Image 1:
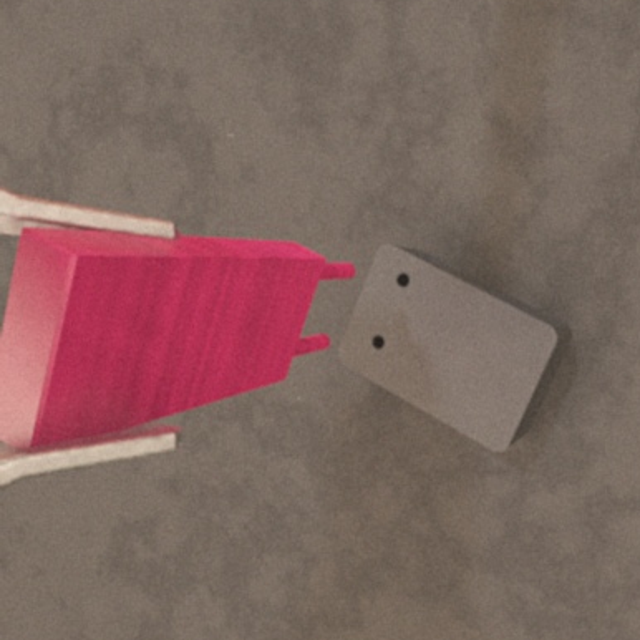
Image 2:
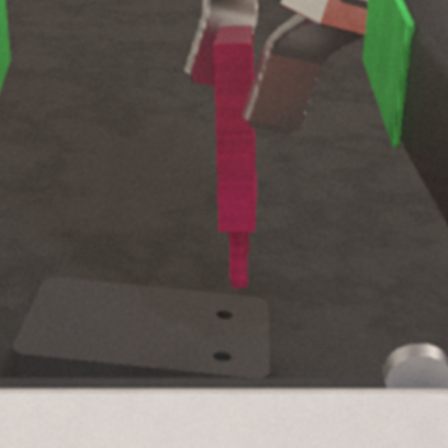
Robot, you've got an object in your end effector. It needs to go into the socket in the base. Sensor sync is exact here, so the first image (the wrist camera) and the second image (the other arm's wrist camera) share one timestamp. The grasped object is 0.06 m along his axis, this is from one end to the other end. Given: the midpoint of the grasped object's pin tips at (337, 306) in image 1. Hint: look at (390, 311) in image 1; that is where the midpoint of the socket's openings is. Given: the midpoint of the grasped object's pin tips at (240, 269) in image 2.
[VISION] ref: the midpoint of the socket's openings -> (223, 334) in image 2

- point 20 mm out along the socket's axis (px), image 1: (339, 311)
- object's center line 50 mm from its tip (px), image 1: (111, 336)
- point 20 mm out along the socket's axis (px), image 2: (229, 261)
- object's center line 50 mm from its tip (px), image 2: (235, 73)
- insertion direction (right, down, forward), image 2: [-0.07, 0.98, 0.17]
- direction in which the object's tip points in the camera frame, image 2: [0.03, 0.99, 0.10]
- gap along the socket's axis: 18.2 mm
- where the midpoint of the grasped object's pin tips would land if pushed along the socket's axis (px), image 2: (234, 336)
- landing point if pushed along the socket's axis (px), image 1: (383, 306)
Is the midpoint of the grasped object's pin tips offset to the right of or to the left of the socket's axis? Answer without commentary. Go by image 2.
right
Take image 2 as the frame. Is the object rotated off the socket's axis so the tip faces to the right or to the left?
right
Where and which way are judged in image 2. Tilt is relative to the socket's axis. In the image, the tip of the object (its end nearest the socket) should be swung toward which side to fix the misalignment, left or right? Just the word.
left
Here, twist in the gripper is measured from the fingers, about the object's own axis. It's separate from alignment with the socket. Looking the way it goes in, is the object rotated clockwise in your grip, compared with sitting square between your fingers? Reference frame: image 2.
Yes
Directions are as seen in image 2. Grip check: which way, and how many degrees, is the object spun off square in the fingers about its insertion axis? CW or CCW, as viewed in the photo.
CW 27°
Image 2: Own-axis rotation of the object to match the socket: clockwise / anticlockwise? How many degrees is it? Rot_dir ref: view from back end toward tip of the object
anticlockwise, 1 degree
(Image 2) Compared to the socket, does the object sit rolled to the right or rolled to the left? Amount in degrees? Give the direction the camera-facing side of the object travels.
left, 1 degree
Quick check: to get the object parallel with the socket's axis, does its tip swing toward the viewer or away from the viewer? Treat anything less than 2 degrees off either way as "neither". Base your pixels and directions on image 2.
away
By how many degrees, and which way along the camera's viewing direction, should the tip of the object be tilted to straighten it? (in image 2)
3° away from the camera
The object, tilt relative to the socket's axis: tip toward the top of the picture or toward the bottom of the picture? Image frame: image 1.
up
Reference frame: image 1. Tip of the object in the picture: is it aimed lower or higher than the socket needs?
higher
